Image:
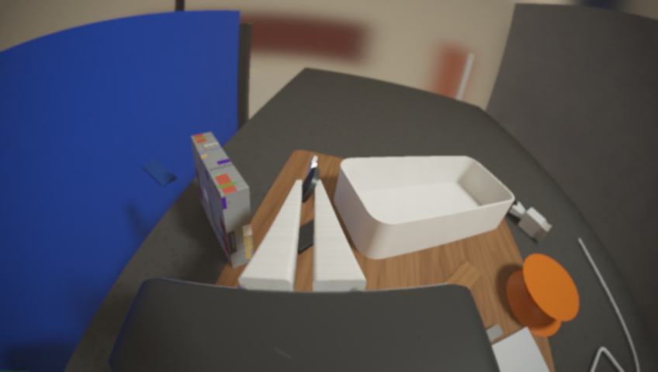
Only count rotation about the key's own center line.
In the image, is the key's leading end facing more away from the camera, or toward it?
away

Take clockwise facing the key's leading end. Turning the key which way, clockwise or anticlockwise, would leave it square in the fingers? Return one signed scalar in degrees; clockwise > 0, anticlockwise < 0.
28
